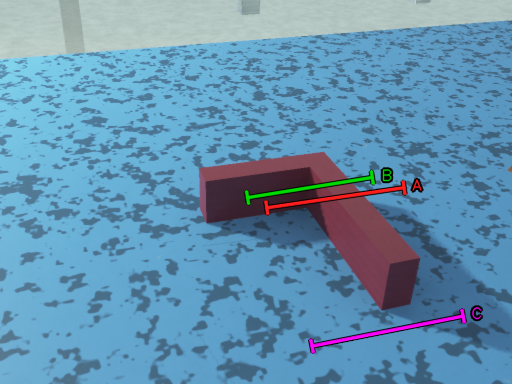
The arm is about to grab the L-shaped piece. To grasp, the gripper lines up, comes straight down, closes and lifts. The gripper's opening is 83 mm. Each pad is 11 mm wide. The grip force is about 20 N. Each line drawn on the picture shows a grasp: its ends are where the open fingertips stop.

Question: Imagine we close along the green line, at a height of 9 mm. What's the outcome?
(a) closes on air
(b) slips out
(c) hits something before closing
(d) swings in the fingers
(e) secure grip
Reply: c
